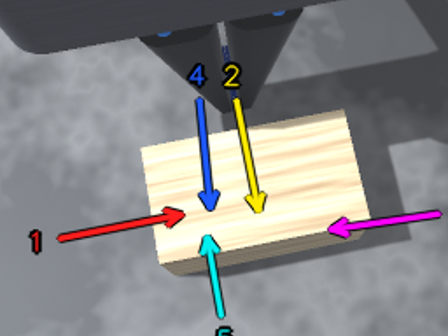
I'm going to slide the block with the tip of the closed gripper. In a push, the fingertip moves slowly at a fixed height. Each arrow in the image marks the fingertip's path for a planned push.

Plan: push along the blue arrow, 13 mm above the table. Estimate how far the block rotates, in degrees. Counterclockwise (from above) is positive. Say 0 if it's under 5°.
29

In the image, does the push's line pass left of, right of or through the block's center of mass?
Left of it

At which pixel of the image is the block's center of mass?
(255, 196)

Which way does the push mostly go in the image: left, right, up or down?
down

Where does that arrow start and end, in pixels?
From (199, 100) to (210, 207)
